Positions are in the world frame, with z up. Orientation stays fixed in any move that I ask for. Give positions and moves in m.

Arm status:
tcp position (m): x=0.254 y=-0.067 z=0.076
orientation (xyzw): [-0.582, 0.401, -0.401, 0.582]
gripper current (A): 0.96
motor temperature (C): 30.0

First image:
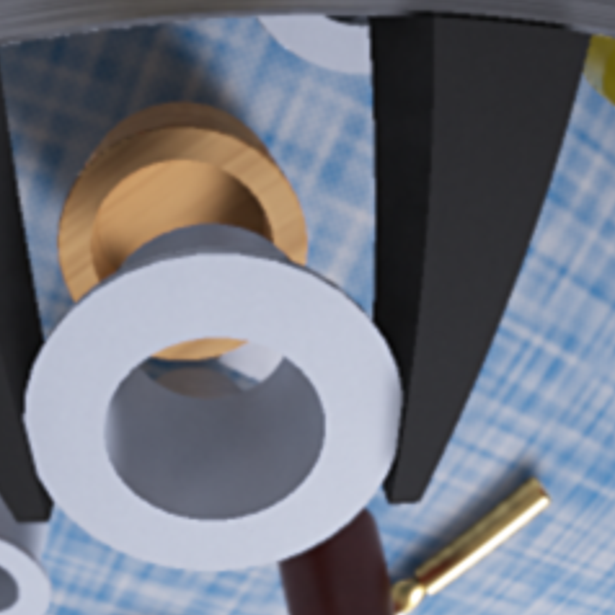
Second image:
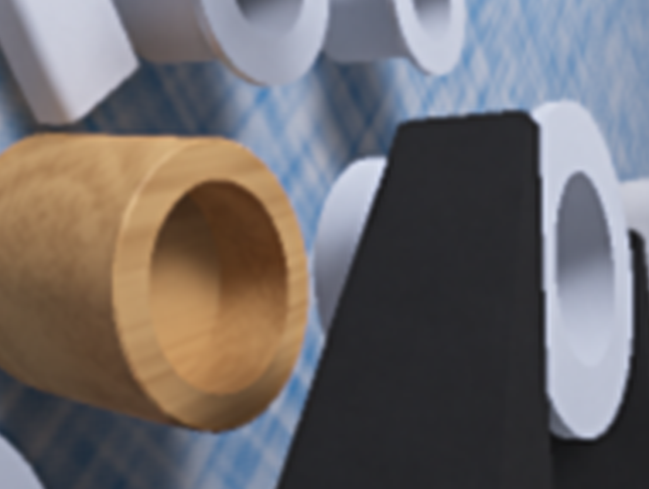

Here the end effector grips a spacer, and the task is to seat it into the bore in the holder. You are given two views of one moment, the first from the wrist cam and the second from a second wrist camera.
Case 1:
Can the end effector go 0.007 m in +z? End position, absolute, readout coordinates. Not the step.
x=0.254 y=-0.067 z=0.083
